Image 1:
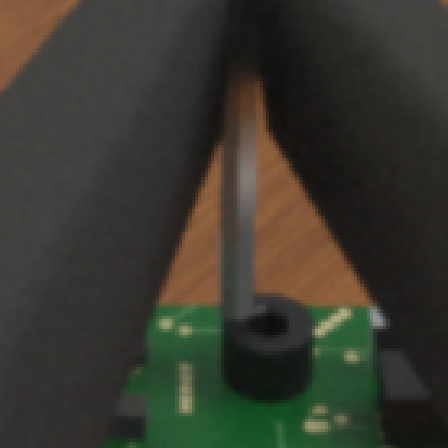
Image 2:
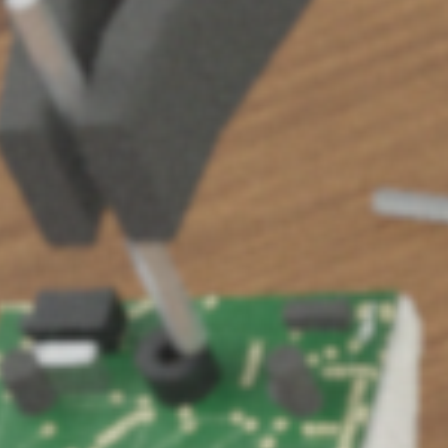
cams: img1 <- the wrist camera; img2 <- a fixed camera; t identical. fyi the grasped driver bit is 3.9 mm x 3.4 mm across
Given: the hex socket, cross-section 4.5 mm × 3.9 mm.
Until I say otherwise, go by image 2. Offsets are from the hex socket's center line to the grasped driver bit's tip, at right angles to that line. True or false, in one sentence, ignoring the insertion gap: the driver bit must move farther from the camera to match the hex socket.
True, it must move farther from the camera.
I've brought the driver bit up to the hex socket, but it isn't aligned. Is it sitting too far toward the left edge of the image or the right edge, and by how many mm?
The right edge, 2.7 mm
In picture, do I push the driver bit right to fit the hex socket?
No
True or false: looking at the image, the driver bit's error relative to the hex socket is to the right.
True
